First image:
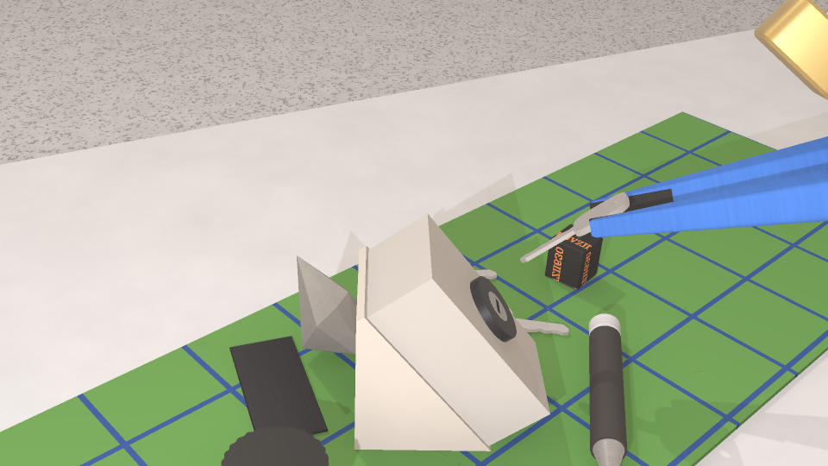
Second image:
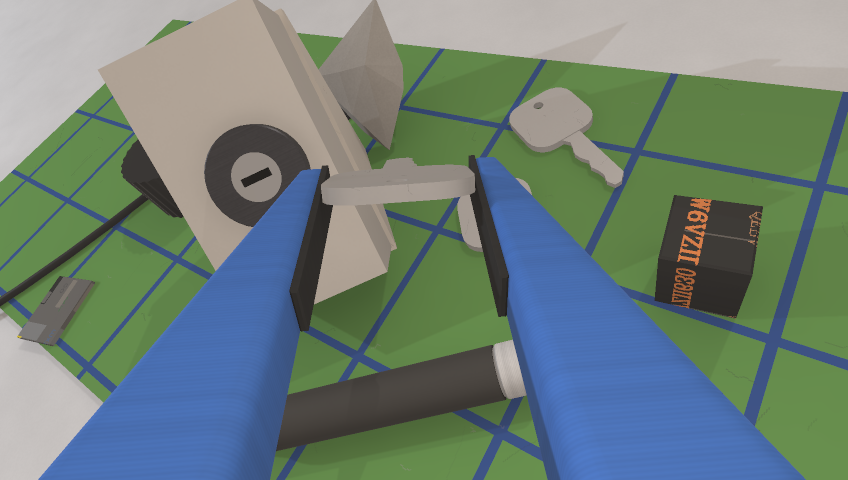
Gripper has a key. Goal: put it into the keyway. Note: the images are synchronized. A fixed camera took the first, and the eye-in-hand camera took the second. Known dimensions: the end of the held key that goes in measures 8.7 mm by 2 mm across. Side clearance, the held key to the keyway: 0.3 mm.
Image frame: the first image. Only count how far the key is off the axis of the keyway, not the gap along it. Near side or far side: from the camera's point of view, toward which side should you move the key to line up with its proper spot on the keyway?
Near side

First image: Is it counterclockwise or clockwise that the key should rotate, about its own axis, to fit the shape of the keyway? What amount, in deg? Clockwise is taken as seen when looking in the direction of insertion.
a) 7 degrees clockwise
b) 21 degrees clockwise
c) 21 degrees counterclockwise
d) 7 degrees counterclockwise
c

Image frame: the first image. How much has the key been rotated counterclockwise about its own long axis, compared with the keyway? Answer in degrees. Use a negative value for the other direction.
-21

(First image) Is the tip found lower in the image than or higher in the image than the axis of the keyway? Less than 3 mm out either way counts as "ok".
higher

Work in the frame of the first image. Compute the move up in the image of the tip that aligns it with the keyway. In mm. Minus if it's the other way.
-12.6
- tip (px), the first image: (521, 260)
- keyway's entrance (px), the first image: (497, 306)
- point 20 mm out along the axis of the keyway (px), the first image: (537, 283)
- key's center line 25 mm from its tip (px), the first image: (566, 234)
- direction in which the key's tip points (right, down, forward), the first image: [-0.81, 0.50, 0.30]
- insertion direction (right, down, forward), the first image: [-0.81, 0.50, 0.30]
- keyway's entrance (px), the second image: (256, 177)
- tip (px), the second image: (403, 161)
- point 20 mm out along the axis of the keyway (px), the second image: (233, 187)
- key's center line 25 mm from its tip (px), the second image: (401, 171)
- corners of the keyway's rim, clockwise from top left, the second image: (240, 180), (268, 166), (272, 174), (244, 187)
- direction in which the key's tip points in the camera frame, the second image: [-0.03, -0.24, 0.97]
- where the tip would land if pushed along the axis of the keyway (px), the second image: (404, 158)
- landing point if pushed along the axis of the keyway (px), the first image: (503, 270)

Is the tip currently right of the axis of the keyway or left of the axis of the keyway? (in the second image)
right
